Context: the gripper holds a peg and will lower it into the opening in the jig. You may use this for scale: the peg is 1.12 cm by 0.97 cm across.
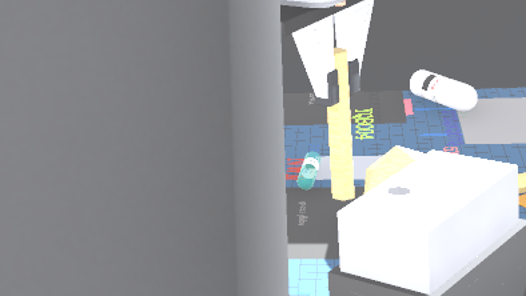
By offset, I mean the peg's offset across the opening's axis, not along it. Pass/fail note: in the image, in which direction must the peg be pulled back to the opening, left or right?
Right
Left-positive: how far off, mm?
25 mm
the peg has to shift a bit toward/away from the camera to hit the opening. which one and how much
away, 30 mm
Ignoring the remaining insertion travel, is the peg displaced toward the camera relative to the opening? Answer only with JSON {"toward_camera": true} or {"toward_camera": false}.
{"toward_camera": true}
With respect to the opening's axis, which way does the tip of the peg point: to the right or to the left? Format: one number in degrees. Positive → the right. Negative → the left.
0
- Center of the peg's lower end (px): (343, 196)
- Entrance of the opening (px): (398, 191)
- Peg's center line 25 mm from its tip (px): (340, 144)
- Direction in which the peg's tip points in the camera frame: [0.11, 0.97, 0.22]
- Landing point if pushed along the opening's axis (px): (344, 216)
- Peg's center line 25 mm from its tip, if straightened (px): (340, 144)
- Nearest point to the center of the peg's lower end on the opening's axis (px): (398, 172)
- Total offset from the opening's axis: 39 mm
